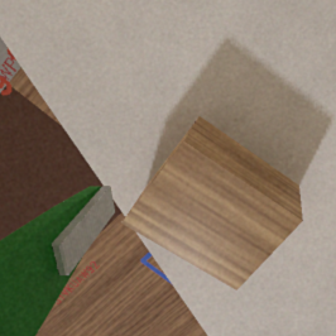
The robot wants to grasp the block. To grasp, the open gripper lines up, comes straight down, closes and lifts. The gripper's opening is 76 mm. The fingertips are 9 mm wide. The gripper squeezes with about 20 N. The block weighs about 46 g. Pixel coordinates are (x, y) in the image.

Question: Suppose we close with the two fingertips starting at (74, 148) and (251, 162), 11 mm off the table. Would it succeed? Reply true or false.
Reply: false
